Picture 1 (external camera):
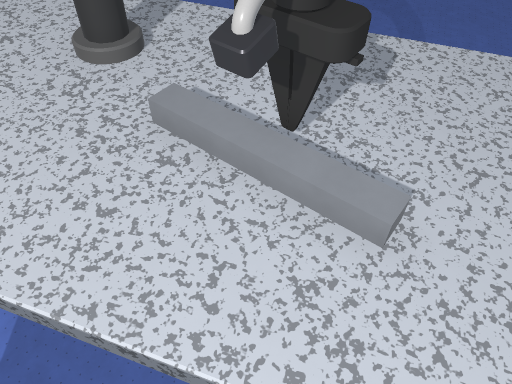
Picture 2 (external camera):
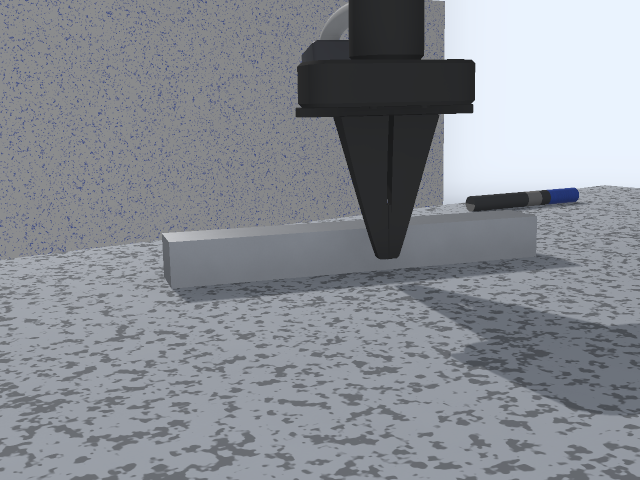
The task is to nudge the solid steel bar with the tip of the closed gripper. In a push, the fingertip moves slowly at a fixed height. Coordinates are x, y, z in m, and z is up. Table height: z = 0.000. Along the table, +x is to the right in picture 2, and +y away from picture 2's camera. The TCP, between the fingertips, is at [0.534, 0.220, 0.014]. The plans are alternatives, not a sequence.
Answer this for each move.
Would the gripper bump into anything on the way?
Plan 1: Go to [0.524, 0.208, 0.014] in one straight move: No
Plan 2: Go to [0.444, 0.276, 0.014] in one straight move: Yes
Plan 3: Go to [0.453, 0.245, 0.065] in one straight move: No
